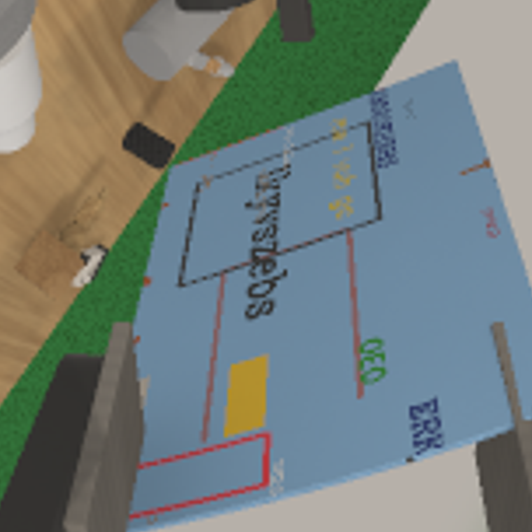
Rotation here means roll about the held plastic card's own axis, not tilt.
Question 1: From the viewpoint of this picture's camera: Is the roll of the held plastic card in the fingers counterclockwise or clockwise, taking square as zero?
counterclockwise
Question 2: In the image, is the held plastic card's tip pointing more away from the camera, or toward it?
away
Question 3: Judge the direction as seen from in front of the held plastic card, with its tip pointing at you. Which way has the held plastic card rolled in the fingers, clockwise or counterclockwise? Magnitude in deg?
clockwise, 23°
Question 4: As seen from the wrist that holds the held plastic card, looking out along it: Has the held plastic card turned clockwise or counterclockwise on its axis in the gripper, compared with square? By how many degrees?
counterclockwise, 23°
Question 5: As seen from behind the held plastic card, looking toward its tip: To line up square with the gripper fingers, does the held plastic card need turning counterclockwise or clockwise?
clockwise
